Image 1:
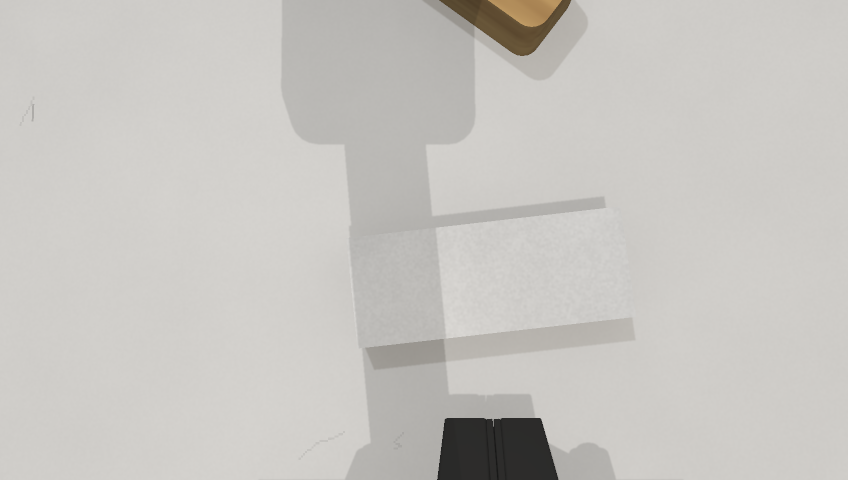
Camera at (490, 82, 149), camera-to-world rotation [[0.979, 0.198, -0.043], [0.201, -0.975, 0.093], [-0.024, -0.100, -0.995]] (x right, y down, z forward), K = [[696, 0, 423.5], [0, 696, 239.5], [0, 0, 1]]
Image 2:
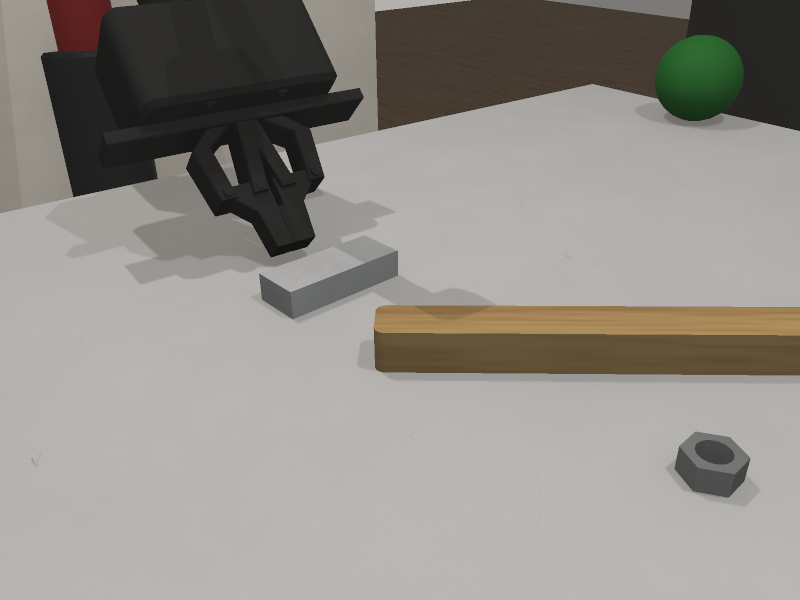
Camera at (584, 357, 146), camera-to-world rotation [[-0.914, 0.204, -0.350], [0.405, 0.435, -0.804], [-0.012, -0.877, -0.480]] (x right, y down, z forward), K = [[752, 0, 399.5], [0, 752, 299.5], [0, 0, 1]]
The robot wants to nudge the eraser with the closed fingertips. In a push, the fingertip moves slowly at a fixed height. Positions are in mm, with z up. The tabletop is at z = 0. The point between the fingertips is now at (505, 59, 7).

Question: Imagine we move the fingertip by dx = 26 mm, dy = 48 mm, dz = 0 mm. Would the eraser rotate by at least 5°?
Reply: Yes

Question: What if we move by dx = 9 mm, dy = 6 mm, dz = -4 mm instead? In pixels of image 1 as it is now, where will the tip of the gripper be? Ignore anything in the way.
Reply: (540, 415)
